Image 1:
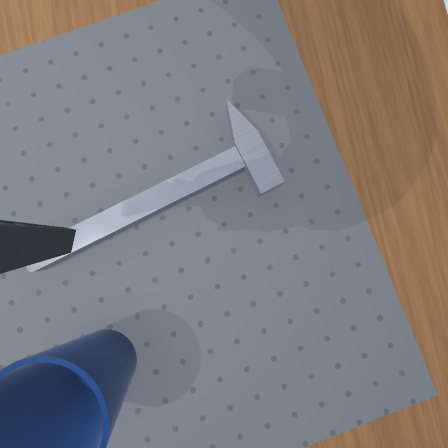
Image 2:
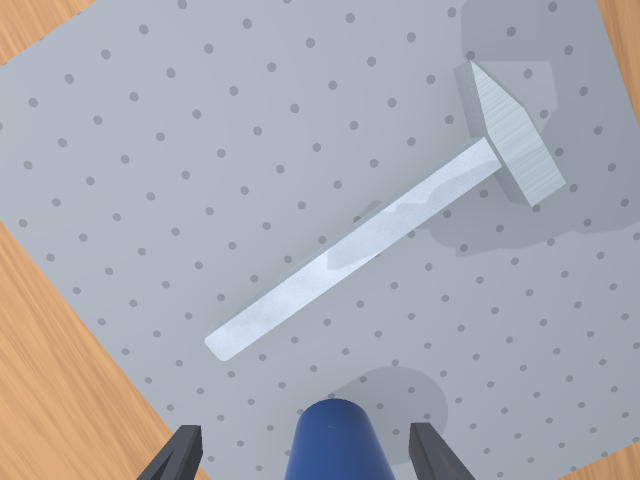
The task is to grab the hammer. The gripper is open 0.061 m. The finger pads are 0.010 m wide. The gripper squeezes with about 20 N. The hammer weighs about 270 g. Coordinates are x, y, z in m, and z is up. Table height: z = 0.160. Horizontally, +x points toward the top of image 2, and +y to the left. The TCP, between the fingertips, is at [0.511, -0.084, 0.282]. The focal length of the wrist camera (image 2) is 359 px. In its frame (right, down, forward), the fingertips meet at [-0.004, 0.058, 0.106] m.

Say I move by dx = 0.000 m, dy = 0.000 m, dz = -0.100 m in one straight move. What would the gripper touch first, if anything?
Nothing

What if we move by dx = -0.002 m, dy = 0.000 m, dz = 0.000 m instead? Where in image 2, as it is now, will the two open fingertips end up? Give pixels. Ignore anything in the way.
[202, 446] and [408, 443]

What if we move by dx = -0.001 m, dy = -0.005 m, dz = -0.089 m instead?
[260, 311] and [374, 311]

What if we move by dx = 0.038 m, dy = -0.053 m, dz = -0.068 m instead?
[356, 251] and [487, 252]
